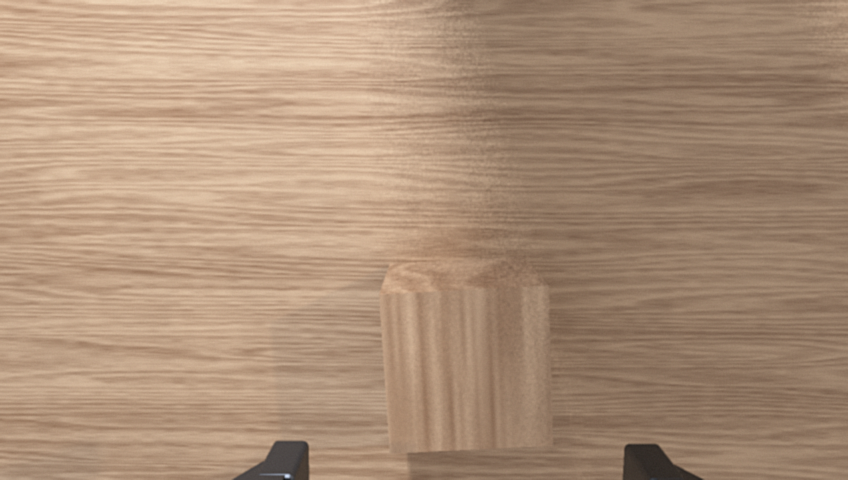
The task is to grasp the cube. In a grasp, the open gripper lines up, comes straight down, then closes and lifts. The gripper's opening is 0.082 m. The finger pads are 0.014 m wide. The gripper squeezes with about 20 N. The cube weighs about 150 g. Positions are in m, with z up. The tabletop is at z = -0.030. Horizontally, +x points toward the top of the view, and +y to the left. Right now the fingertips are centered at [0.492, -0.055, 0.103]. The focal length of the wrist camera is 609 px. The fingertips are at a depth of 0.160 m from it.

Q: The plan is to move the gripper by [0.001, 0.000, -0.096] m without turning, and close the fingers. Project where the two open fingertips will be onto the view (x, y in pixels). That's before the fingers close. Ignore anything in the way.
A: [353, 348] and [548, 350]

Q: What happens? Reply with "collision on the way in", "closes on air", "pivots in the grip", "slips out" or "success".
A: success
